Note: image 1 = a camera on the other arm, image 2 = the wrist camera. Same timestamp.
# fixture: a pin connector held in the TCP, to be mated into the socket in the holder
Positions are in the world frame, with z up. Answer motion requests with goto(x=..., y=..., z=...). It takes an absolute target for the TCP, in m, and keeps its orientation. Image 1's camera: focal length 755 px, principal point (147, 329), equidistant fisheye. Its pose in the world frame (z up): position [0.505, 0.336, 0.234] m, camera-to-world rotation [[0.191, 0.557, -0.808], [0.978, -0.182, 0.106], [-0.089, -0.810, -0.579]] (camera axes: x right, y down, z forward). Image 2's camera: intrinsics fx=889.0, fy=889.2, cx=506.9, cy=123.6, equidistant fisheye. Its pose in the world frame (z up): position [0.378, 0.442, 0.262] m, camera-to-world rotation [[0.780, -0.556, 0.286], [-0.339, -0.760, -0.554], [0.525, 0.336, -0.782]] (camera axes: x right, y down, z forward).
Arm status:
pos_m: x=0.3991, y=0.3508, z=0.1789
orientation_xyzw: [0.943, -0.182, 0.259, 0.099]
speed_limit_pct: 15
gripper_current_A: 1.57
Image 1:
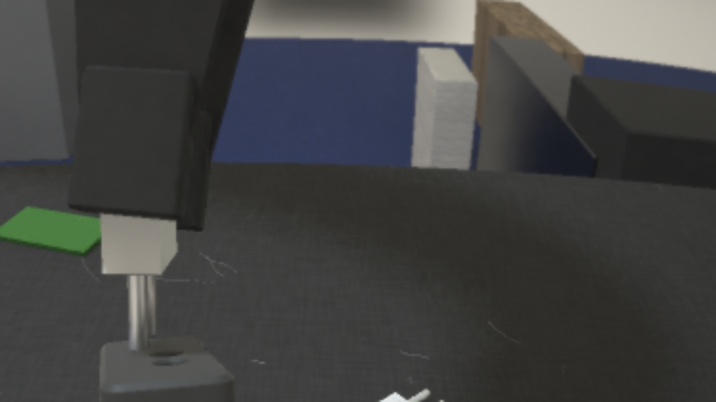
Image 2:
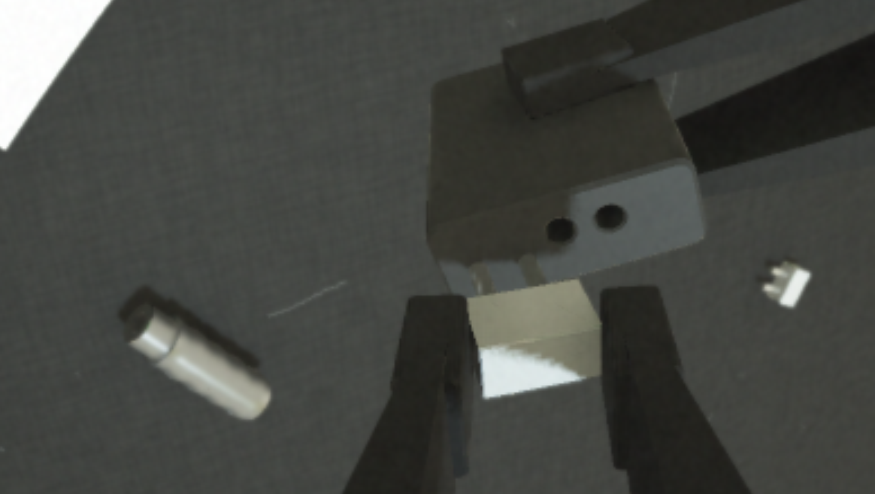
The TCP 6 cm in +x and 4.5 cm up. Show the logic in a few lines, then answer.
Now at x=0.3991, y=0.3508, z=0.1789
Move by x=0.0600, y=0.0000, z=0.0450
x: 0.3991 + 0.0600 = 0.4591
y: 0.3508 + 0.0000 = 0.3508
z: 0.1789 + 0.0450 = 0.2239
Final answer: goto(x=0.4591, y=0.3508, z=0.2239)
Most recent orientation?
[0.943, -0.182, 0.259, 0.099]
